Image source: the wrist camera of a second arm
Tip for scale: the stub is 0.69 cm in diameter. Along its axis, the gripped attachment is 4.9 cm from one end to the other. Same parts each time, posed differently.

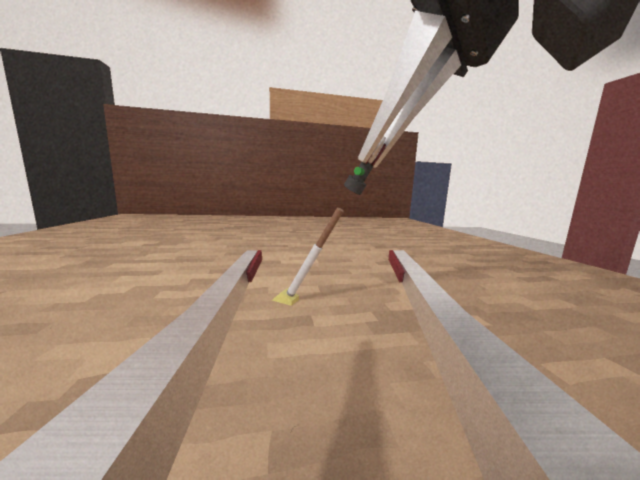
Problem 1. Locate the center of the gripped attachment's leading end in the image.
(352, 189)
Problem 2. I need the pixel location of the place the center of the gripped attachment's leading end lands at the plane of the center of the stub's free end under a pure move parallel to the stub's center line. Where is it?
(340, 209)

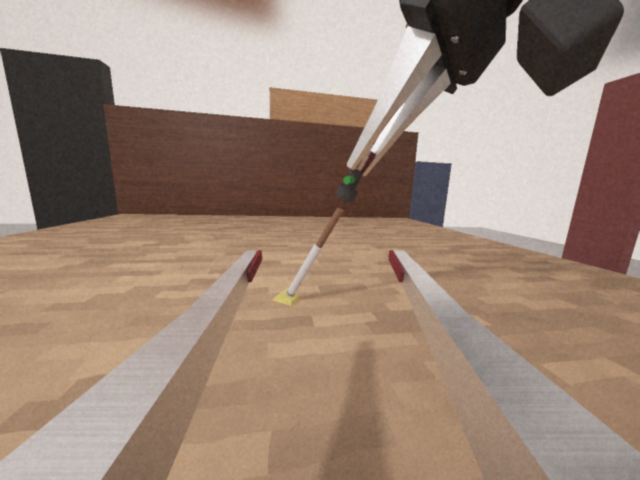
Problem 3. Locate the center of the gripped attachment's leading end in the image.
(344, 197)
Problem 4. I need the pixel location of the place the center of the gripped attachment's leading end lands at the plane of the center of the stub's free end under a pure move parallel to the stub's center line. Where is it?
(338, 207)

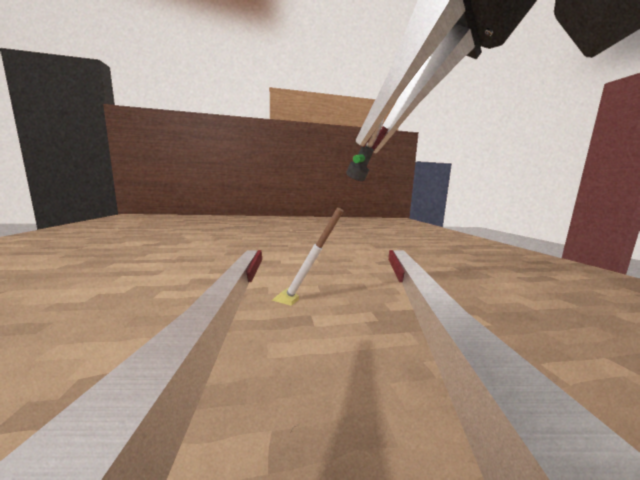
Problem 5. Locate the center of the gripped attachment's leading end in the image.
(355, 176)
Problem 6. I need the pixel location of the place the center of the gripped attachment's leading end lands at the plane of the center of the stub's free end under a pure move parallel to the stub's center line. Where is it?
(337, 207)

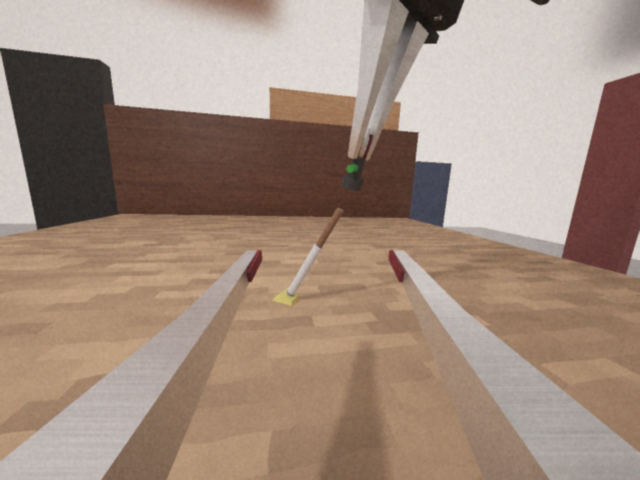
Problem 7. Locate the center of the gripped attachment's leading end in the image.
(351, 187)
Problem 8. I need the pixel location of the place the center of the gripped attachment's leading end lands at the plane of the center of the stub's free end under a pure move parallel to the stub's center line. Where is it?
(338, 208)

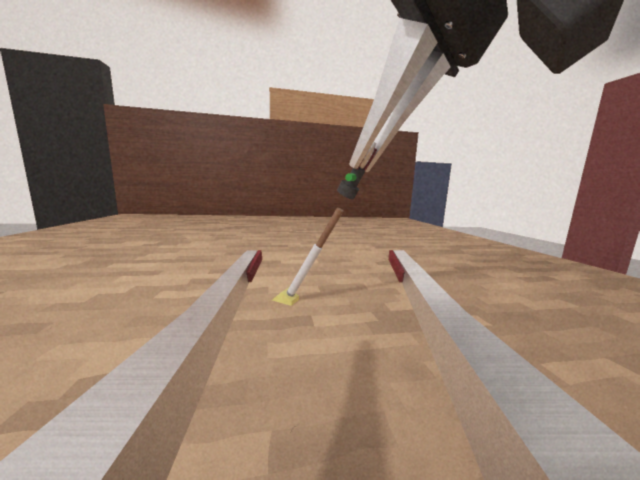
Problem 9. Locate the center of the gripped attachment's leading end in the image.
(345, 194)
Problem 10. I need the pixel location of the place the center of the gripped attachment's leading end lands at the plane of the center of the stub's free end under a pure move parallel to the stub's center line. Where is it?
(338, 207)

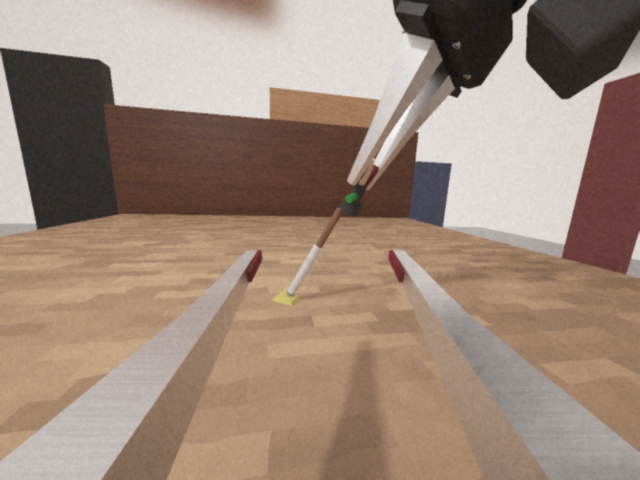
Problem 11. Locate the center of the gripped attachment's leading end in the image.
(349, 211)
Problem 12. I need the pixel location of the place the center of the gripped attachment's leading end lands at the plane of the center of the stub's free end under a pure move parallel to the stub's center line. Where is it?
(346, 214)

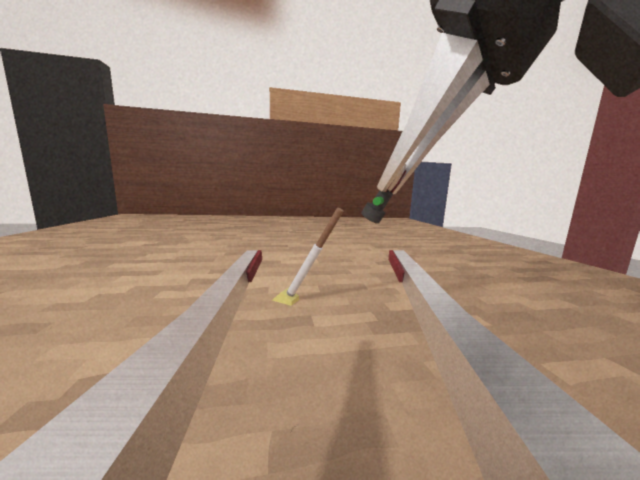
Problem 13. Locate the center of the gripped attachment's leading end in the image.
(370, 217)
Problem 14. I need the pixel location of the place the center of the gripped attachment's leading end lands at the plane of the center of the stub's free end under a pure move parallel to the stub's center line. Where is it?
(363, 228)
